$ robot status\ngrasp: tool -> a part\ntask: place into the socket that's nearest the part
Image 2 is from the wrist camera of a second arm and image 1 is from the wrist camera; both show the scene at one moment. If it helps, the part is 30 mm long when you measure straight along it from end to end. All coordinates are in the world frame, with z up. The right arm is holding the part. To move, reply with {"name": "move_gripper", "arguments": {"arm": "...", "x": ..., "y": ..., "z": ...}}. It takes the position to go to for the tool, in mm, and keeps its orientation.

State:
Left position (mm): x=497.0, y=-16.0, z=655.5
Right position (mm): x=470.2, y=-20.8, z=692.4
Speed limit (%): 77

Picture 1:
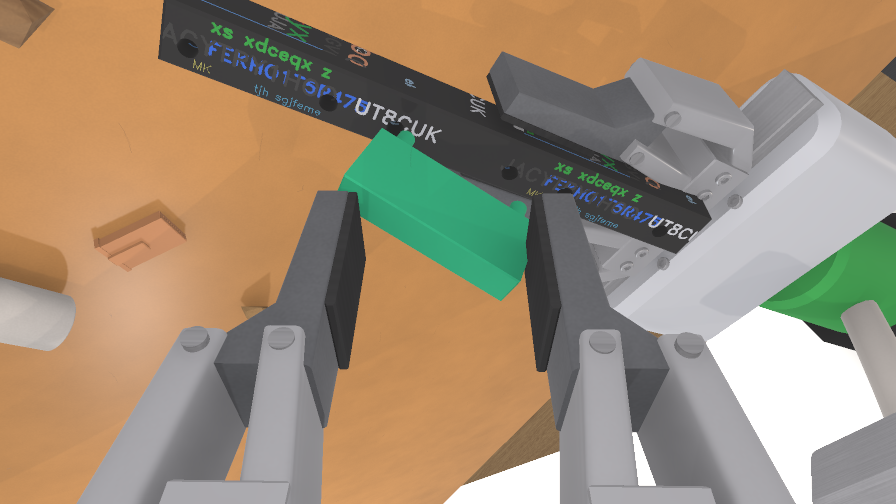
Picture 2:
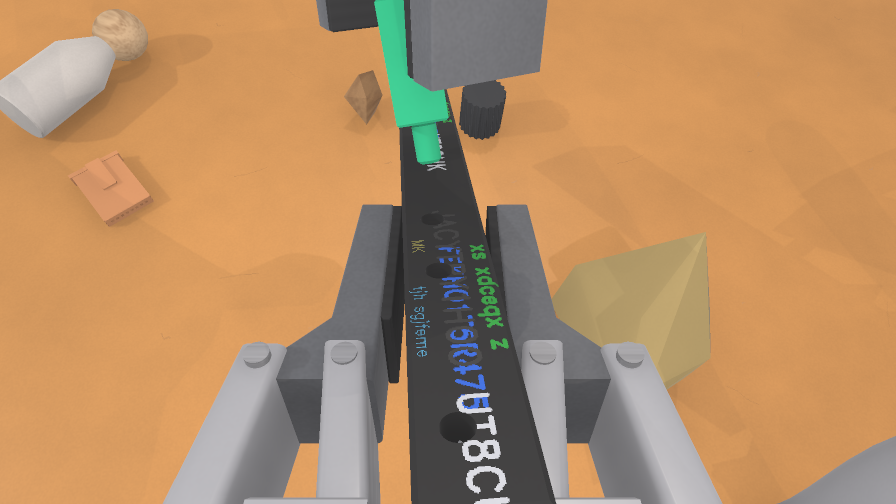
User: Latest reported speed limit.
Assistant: 77%
